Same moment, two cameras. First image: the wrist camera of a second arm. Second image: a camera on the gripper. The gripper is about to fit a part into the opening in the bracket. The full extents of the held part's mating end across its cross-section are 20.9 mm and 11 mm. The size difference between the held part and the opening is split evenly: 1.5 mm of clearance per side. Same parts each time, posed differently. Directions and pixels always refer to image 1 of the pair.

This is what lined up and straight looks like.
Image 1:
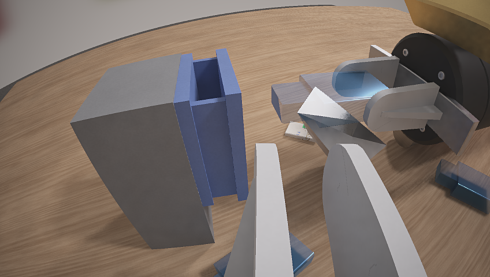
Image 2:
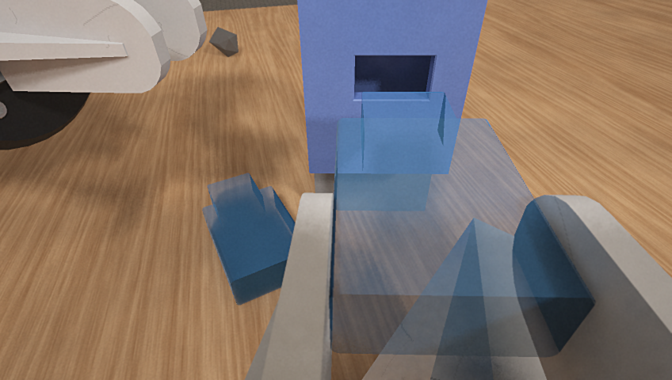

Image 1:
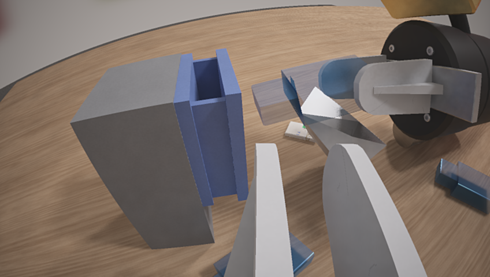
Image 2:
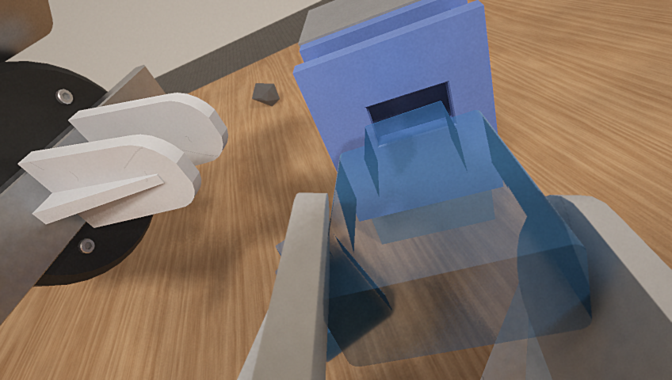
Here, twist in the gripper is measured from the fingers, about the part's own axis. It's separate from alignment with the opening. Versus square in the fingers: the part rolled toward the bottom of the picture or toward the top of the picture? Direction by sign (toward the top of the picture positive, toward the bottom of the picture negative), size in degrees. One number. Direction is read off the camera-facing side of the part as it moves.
-21.2
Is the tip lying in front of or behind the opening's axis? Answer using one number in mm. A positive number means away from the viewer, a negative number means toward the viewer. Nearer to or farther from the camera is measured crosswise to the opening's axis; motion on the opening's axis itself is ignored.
-2.6
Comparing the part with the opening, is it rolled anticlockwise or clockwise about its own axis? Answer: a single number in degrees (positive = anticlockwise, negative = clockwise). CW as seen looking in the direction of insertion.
1.9
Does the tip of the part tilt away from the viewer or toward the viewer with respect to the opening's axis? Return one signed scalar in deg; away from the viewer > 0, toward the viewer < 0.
4.6
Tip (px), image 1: (256, 104)

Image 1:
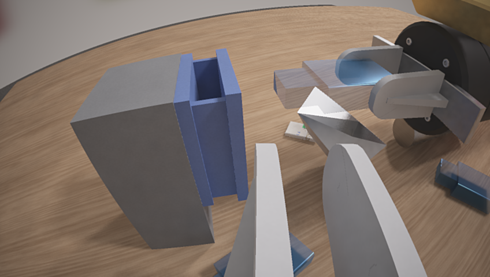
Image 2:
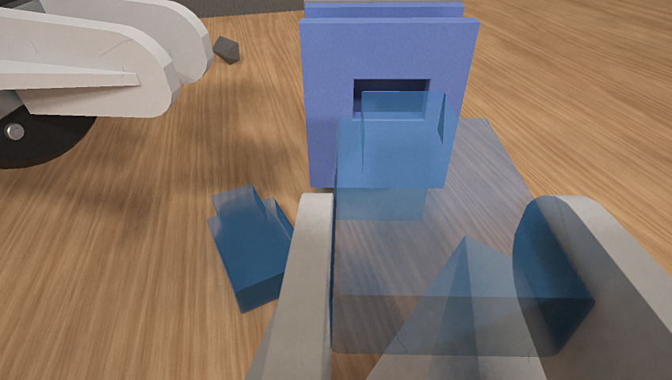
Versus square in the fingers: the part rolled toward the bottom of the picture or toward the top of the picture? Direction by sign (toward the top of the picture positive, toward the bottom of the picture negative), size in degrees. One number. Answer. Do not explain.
0.0
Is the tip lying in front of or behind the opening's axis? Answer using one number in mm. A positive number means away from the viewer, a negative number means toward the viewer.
-4.0
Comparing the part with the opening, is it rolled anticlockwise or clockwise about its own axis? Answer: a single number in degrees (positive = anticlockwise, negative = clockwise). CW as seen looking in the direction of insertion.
0.0
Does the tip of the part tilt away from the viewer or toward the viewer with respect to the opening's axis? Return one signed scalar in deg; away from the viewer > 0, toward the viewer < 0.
-0.1
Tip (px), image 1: (279, 88)
